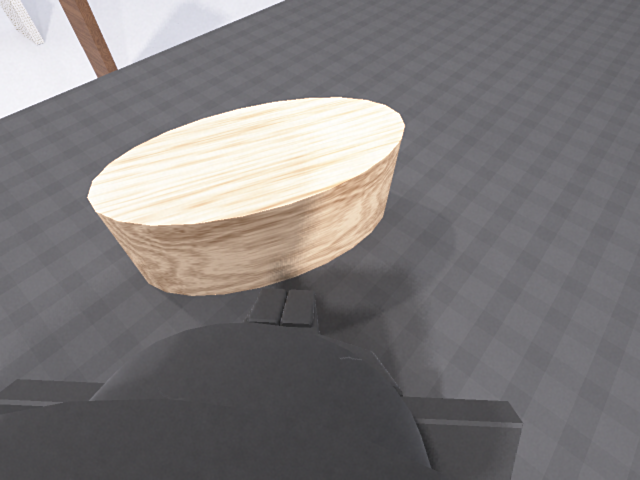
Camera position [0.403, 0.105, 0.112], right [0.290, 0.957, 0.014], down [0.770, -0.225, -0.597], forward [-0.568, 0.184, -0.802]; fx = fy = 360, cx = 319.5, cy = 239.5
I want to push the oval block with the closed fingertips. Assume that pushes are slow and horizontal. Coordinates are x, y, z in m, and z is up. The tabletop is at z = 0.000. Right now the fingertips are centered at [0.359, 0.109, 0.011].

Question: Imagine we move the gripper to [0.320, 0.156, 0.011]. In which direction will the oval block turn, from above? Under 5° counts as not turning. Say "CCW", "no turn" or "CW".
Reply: CCW

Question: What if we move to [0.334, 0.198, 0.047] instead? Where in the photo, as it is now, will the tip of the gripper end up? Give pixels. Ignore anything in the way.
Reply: [546, 124]
